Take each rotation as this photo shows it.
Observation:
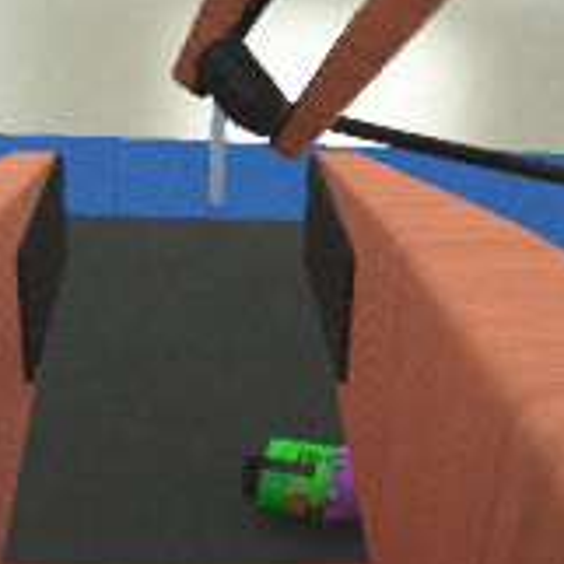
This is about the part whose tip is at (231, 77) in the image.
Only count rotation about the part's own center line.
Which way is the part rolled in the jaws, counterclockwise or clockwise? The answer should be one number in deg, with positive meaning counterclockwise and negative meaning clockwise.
-18
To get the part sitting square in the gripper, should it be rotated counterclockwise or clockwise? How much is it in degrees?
counterclockwise, 18 deg
